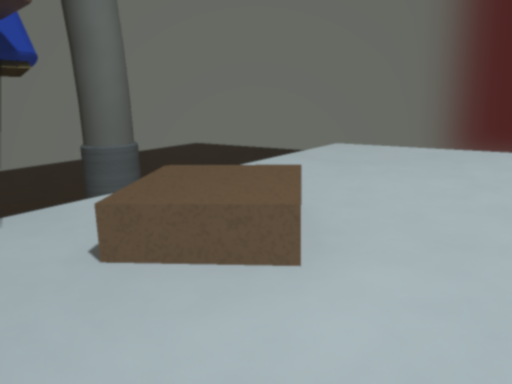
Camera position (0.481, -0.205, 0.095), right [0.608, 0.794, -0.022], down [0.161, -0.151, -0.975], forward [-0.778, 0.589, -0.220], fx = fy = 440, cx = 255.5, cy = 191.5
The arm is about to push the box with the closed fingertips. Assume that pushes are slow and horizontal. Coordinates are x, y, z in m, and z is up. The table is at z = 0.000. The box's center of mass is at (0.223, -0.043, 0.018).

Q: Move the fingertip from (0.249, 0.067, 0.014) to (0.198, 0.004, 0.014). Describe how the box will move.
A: It slides, and turns counterclockwise by about 30° (seen from above).
